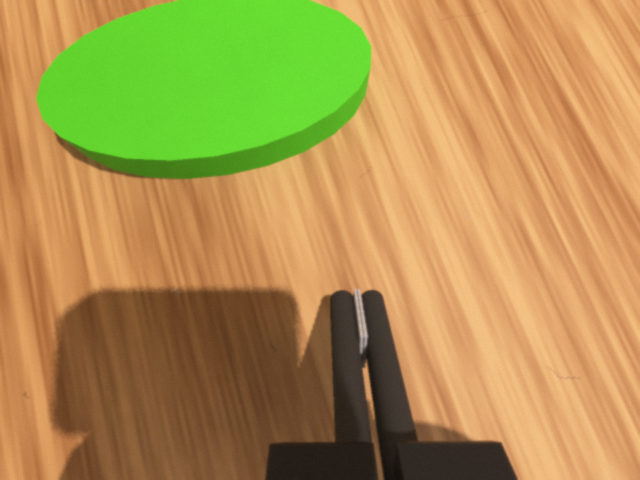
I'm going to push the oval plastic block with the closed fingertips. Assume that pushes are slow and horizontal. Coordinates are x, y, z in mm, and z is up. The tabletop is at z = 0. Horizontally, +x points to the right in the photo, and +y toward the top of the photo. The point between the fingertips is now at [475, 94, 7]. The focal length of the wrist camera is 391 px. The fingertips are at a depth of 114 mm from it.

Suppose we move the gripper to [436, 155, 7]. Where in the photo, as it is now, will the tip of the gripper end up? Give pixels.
[232, 114]

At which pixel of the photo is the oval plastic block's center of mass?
[212, 86]

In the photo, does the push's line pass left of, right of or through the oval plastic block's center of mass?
Through it

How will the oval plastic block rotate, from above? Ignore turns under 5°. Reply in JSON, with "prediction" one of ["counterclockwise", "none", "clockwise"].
{"prediction": "none"}

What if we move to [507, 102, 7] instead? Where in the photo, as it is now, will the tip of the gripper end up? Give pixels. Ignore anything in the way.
[465, 274]
